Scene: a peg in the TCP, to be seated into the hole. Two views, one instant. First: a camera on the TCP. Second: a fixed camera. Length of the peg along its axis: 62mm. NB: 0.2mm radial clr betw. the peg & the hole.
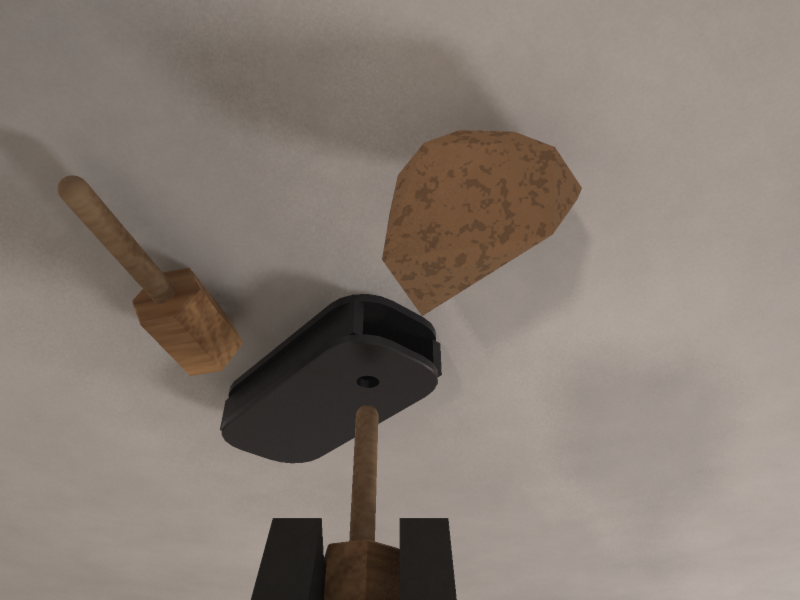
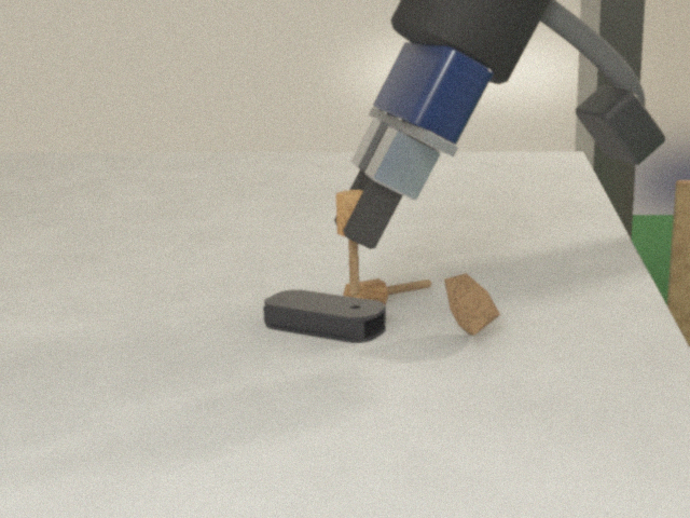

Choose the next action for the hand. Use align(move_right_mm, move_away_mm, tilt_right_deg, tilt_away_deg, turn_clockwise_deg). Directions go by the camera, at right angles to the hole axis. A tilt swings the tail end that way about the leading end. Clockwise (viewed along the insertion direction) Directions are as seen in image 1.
align(-0.2, 0.0, 0, 0, 0)
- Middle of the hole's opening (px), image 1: (367, 381)
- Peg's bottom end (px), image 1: (367, 406)
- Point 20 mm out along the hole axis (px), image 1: (365, 450)
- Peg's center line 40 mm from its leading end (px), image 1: (361, 564)
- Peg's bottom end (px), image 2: (354, 295)
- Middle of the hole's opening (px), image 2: (355, 307)
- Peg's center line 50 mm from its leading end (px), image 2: (352, 212)
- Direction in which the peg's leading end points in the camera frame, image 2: [0.03, 0.96, 0.27]
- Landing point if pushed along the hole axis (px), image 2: (355, 307)
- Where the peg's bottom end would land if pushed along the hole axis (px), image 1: (368, 382)
